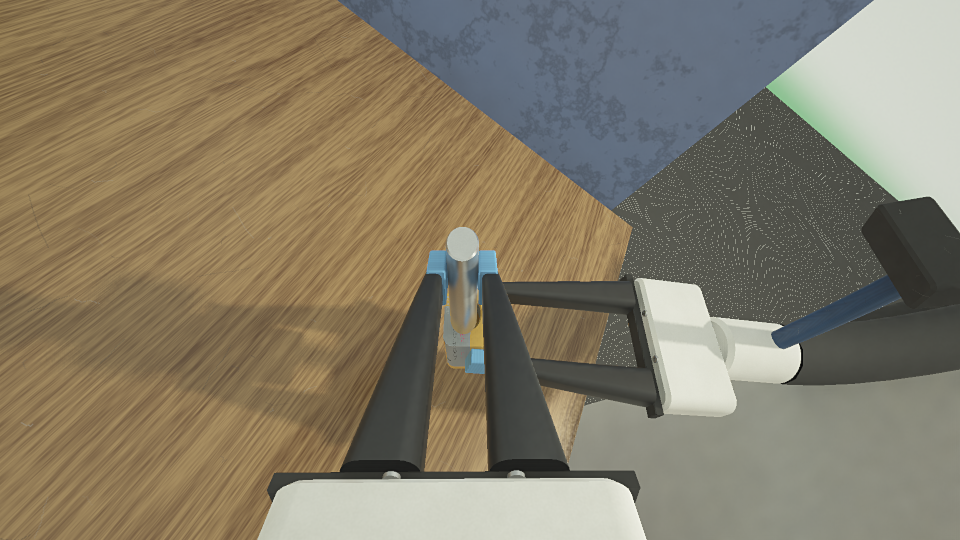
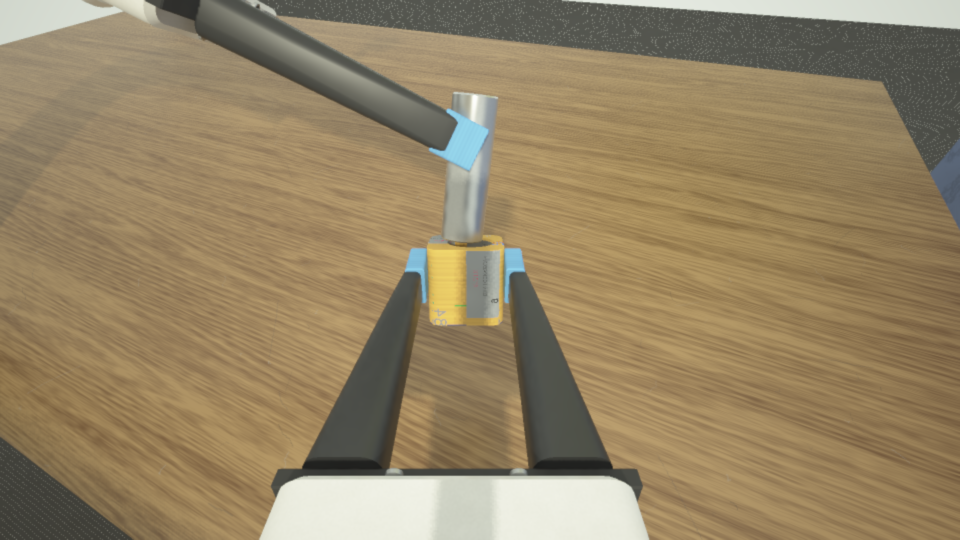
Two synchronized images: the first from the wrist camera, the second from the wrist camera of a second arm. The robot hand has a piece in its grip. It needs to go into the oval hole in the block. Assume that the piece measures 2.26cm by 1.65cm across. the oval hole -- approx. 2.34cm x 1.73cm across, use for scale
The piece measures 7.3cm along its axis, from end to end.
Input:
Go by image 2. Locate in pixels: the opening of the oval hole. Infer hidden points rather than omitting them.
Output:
(470, 242)
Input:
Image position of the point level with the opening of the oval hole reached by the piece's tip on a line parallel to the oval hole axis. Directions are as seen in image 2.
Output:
(461, 241)
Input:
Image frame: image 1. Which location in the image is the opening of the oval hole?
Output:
(466, 312)
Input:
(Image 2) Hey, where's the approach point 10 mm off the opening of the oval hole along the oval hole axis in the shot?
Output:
(470, 223)
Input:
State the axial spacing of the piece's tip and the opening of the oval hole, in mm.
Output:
1.2 mm
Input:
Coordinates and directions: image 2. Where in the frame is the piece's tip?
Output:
(461, 238)
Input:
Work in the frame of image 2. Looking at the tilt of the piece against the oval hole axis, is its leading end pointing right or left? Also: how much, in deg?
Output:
Left, 6°
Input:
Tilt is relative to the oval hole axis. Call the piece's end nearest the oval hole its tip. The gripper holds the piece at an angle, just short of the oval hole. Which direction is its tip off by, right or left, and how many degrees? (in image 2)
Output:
Left, 6 degrees
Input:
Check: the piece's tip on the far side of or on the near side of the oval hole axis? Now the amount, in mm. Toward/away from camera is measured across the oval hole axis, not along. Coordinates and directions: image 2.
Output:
Far side, 2.1 mm
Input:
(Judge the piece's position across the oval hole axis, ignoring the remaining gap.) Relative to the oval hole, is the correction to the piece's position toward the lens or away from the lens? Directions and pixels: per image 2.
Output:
Toward the lens
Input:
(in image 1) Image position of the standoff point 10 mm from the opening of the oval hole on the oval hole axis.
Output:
(466, 305)
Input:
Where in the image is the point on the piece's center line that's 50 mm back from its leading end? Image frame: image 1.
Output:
(462, 270)
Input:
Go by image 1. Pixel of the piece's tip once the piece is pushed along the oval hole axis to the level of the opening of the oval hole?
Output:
(463, 319)
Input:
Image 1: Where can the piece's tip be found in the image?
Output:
(463, 318)
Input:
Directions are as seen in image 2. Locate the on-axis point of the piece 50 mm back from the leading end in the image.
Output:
(470, 143)
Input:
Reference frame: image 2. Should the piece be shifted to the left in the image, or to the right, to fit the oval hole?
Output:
It should be shifted to the right.
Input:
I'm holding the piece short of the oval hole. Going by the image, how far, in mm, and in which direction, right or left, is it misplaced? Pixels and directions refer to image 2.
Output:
5.0 mm, left
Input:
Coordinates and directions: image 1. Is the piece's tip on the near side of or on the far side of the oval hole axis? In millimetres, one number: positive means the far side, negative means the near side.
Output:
-5.0
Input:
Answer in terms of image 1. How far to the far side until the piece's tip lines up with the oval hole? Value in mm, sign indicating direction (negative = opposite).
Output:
5.0
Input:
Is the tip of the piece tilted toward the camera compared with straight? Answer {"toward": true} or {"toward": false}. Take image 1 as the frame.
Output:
{"toward": true}
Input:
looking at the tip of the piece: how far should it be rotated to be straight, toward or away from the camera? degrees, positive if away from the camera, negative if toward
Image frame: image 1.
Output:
+6°
